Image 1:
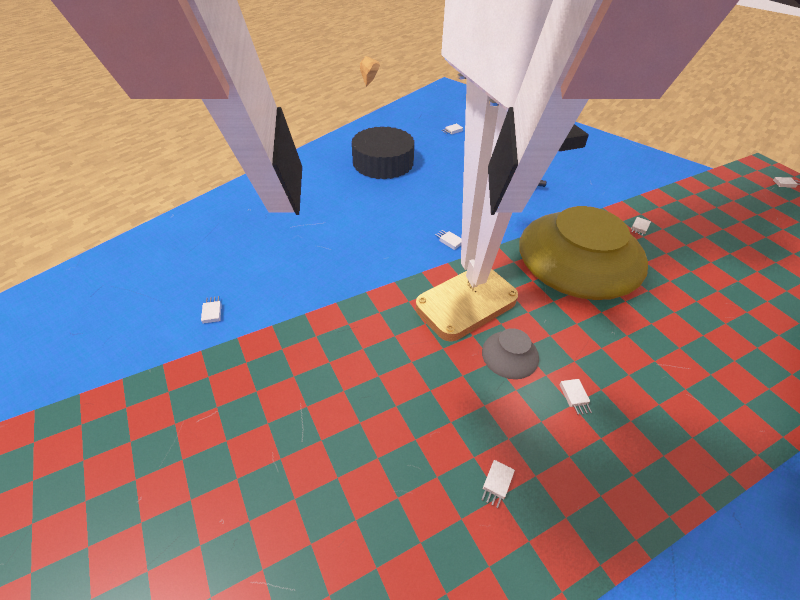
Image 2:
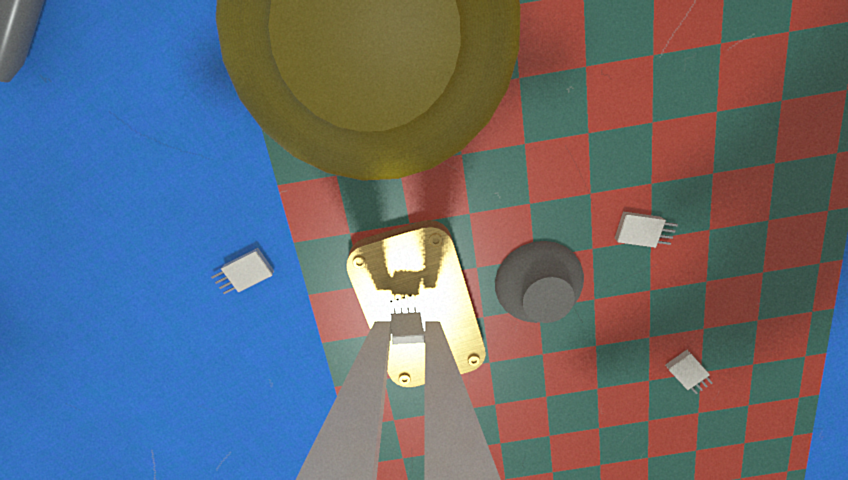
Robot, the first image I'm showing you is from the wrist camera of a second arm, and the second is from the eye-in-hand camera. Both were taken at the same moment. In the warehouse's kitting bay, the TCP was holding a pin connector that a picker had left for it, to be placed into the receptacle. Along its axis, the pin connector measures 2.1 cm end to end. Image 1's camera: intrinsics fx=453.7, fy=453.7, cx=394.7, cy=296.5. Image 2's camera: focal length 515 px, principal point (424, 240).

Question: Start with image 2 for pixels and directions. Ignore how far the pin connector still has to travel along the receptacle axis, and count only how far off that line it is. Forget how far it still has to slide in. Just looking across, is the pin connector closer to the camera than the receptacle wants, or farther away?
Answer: farther away

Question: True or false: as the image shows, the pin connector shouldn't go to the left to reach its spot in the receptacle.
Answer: False

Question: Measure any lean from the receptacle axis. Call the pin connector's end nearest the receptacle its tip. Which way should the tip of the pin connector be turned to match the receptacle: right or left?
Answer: Right

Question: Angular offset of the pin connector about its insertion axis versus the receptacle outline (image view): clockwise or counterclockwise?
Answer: clockwise

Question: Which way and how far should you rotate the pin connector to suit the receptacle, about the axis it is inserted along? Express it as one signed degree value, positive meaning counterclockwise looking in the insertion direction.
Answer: +17°
